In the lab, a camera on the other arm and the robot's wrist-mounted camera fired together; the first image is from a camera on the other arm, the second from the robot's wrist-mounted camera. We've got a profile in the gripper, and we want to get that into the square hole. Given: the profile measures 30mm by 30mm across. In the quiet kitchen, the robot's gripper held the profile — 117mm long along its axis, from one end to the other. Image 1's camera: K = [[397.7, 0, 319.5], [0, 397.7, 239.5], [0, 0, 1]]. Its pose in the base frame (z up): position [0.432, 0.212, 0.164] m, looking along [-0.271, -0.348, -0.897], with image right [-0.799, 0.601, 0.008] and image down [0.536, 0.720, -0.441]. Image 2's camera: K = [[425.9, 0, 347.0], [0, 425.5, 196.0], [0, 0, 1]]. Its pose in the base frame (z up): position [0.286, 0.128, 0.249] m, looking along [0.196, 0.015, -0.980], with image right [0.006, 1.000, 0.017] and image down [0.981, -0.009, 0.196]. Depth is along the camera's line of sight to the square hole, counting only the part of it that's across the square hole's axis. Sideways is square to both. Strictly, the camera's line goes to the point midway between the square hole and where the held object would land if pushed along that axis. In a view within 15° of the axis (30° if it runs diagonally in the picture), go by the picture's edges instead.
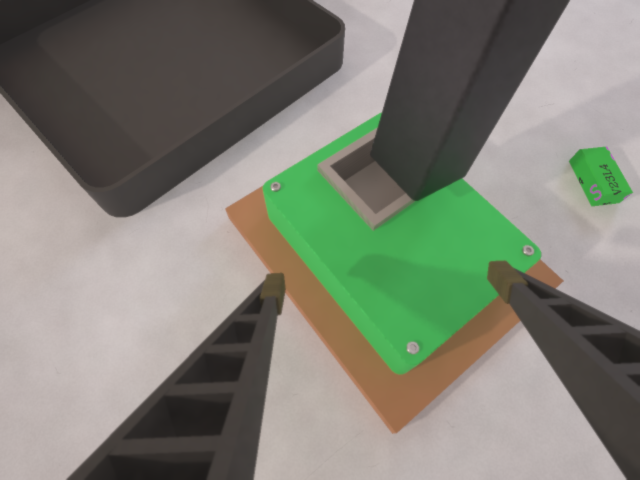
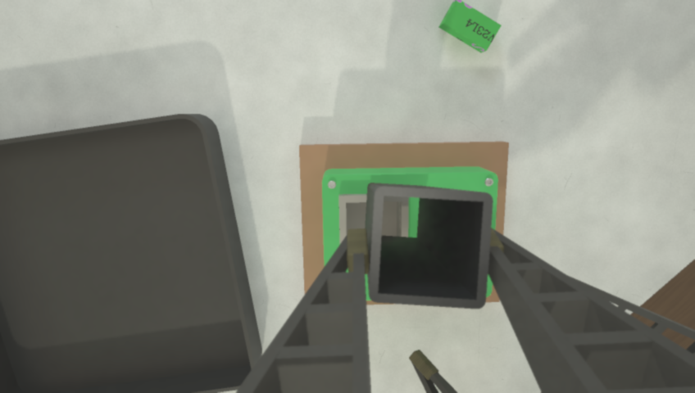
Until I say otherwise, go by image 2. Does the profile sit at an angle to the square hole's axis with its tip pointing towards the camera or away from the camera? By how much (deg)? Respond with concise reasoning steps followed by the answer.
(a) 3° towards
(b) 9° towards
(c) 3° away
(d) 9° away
If it were straight, the profile would be seen about 15° from end-on
It's seen about 6° from end-on
Its back end leans 15 - 6 = 9° towards the camera, so its tip points away from the camera
So: d
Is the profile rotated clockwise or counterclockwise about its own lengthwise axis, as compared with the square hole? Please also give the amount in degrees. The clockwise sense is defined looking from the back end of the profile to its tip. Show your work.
Across its tip, its midline runs from (392, 240) to (396, 184)
Matched to the square hole, that would run from (394, 240) to (394, 183)
So it's rolled about 4° clockwise
So: clockwise, 4°
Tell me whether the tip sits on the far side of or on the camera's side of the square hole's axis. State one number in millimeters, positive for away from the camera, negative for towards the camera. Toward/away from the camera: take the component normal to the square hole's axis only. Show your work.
Image 2: tip at (394, 212), square hole at (373, 229)
Image 1: tip at (417, 164), square hole at (379, 171)
Let g be the gap along the axis, d the offset away from image 2's camera, and s the offset to the right in image 2
s ≈ 13.5 mm
In image 2 it looks -5.6 mm out along the axis: 0.28 g + 0.95 d - 0.1 s = -5.6
In image 1 it looks 6.2 mm out along the axis: 0.6 g - 0.77 d - 0.23 s = 6.2
Solving: g = 7.1 mm, d = -6.6 mm
So: -6.6
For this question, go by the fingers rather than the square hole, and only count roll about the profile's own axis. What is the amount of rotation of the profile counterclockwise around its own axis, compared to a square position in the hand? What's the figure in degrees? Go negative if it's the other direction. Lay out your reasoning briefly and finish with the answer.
Across its tip, its midline runs from (392, 240) to (396, 184)
Square in the fingers, that would run from (395, 240) to (392, 184)
So it's rolled about 7° clockwise
So: -7
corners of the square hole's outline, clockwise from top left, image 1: (329, 165), (382, 133), (429, 177), (375, 214)
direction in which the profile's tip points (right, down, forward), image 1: [-0.11, 0.55, 0.83]
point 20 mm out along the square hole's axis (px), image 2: (377, 239)
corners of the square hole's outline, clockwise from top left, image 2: (345, 202), (401, 201), (401, 254), (346, 255)
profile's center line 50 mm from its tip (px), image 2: (403, 221)
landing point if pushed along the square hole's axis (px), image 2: (392, 209)
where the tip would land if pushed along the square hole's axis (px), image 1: (414, 174)
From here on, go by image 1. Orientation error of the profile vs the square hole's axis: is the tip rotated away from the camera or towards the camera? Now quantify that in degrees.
towards, 9°
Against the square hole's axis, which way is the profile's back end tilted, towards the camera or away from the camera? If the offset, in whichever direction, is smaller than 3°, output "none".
away
